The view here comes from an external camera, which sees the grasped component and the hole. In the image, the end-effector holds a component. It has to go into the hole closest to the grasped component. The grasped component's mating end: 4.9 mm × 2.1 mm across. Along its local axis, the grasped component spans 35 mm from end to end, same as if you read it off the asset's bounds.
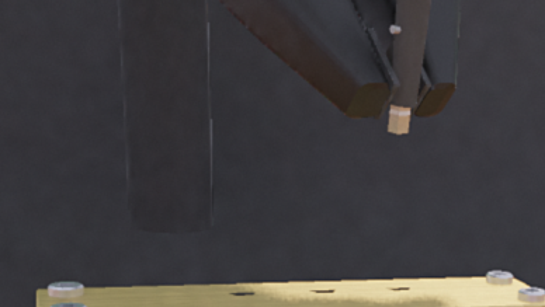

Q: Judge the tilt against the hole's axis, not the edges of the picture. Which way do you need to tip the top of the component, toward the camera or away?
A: away
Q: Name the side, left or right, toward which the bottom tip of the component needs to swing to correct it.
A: right
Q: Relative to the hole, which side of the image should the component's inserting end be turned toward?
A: Right
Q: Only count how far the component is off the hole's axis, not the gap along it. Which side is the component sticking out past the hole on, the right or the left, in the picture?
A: left
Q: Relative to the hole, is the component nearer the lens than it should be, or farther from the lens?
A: Farther
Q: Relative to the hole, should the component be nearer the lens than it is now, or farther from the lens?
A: Nearer
